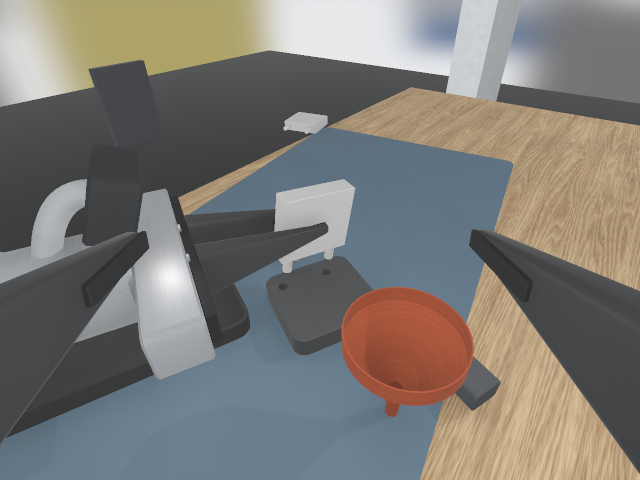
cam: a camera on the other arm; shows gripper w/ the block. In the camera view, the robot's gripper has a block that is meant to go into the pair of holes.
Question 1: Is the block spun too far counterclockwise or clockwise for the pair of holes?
Counterclockwise
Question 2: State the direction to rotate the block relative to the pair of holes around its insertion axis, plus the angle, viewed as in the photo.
clockwise, 6°
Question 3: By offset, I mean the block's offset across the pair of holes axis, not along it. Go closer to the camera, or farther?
Closer.
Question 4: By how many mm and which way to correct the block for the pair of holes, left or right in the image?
3.2 mm left
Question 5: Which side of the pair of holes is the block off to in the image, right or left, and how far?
Right, 3.2 mm
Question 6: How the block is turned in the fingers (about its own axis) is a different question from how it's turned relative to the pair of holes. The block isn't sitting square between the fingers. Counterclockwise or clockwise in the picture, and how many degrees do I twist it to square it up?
Clockwise, 6°
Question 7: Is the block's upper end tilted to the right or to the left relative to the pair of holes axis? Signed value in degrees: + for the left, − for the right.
-7
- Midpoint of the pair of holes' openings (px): (304,279)
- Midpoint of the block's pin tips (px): (308,263)
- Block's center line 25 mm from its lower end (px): (311,238)
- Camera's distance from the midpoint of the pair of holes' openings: 29.9 cm
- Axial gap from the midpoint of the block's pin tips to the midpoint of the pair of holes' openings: 12.6 mm
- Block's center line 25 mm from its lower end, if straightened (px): (307,238)
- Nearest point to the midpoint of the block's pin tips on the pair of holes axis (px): (304,267)
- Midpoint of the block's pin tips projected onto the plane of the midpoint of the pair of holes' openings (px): (308,275)
